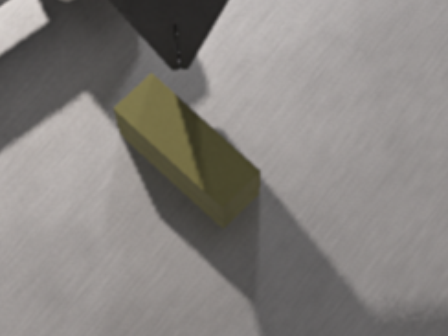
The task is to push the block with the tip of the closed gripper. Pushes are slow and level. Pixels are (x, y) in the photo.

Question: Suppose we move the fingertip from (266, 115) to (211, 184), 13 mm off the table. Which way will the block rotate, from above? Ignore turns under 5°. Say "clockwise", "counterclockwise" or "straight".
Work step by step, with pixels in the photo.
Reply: In the photo, it goes mostly down.
The center of mass is at (187, 151).
The push's line passes right of the center of mass.
Pushing down, right of the center of mass, turns it clockwise.
Answer: clockwise
